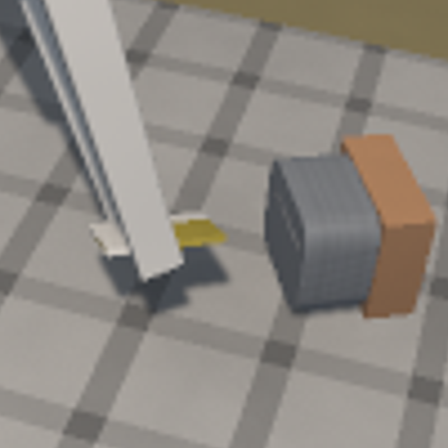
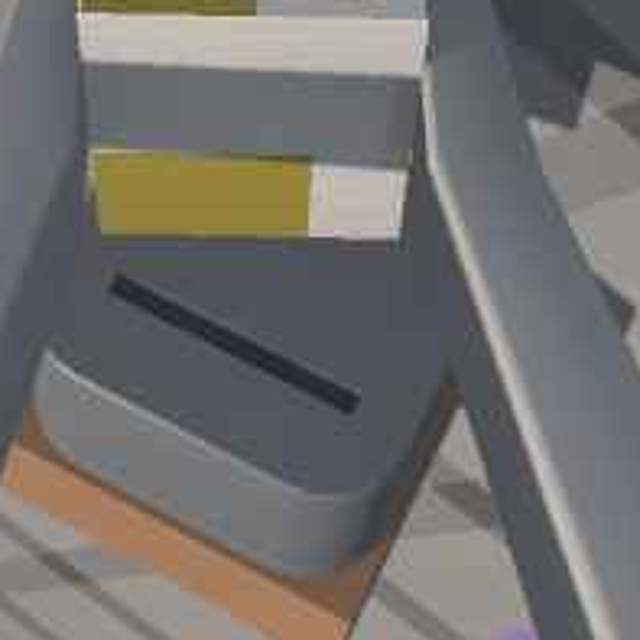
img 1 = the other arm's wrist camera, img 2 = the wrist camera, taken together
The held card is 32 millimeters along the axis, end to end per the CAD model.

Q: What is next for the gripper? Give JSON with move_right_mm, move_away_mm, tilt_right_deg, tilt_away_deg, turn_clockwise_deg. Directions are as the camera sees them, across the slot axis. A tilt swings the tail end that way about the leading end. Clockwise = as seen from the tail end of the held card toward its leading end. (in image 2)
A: {"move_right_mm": 0.0, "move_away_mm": -1.1, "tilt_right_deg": 3, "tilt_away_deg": 0, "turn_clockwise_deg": 26}
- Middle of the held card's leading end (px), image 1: (213, 226)
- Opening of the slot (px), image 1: (285, 215)
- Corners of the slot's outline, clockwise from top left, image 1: (275, 184), (298, 242), (297, 249), (274, 190)
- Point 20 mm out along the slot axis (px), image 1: (214, 222)
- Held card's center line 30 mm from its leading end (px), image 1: (104, 239)
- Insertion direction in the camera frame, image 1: [0.99, -0.09, 0.14]
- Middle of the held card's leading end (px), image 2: (249, 225)
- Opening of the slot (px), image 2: (233, 341)
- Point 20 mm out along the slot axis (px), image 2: (247, 238)
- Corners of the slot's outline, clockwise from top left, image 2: (119, 269), (362, 392), (351, 415), (106, 291)
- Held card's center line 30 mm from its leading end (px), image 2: (252, 22)
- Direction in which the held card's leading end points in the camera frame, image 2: [0.00, 0.59, 0.81]
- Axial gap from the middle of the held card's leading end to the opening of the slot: 20 mm
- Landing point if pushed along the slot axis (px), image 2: (234, 330)
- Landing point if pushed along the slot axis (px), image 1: (285, 219)

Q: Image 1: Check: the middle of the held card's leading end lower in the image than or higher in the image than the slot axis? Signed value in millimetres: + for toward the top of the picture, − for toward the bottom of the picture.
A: -1

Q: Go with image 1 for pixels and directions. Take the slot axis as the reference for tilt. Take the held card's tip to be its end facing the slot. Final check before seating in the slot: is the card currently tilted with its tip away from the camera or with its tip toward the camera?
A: It is tilted with its tip 3° away from the camera.

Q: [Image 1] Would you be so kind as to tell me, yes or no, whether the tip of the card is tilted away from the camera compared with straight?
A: Yes
